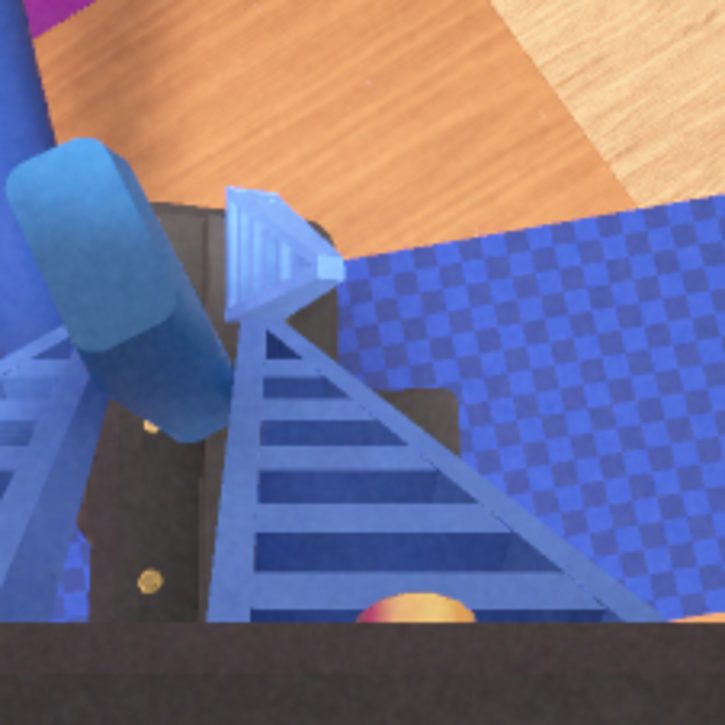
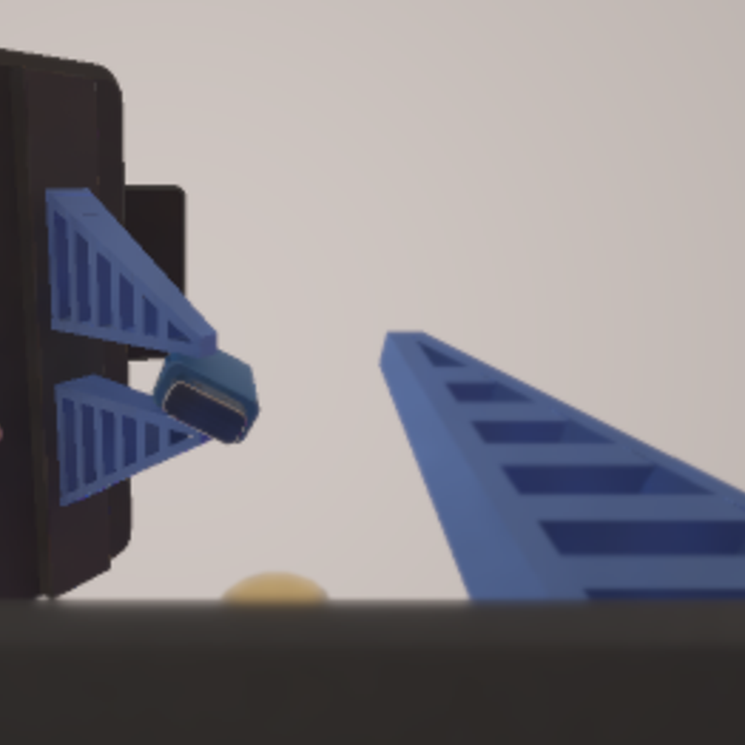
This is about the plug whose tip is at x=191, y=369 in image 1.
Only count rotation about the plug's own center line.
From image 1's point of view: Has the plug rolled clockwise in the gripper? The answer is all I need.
No
